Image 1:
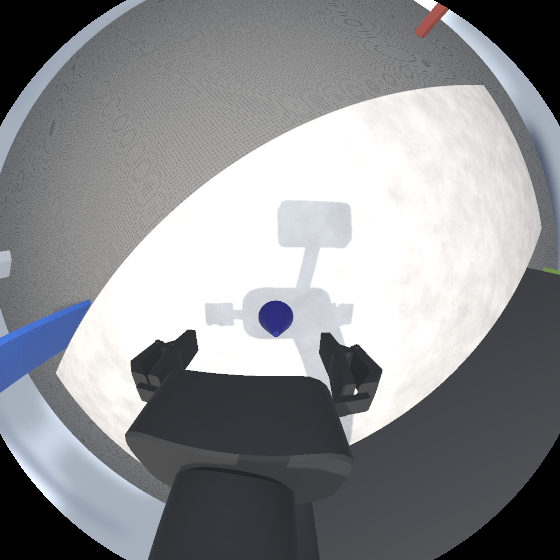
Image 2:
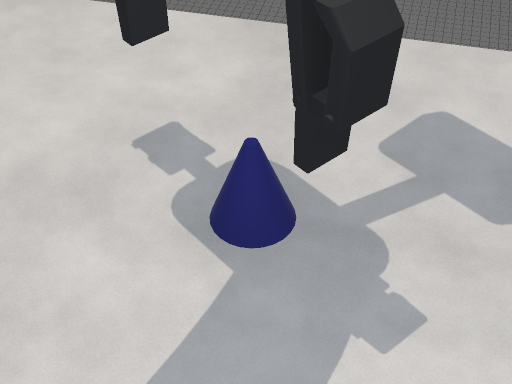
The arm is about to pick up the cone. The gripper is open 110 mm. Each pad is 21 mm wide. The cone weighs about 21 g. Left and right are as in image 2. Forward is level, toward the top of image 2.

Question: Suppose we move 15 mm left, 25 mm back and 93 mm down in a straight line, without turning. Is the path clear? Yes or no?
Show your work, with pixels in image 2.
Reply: Path of the gripper's tip: [224, 89] to [199, 278]
Height above the table: 64 mm to -29 mm
After 68 mm, a finger hits the table at [266, 306].
Answer: No
